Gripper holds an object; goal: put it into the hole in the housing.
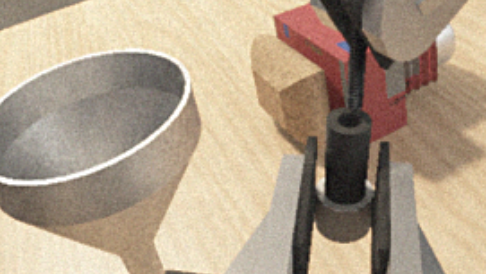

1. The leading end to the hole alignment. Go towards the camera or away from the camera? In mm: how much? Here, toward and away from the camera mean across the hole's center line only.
Towards, 3.3 mm
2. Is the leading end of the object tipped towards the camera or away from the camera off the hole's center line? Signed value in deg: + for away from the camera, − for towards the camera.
0
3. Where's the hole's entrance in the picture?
(349, 120)
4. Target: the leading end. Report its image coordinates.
(354, 106)
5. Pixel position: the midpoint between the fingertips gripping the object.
(350, 31)
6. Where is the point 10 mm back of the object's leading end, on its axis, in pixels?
(357, 54)
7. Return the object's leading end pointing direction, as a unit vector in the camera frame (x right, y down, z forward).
[-0.06, 0.85, 0.52]
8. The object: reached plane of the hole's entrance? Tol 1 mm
Yes
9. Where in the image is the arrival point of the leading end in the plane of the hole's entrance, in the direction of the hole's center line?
(354, 109)
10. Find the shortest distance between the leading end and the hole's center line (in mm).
3.4 mm
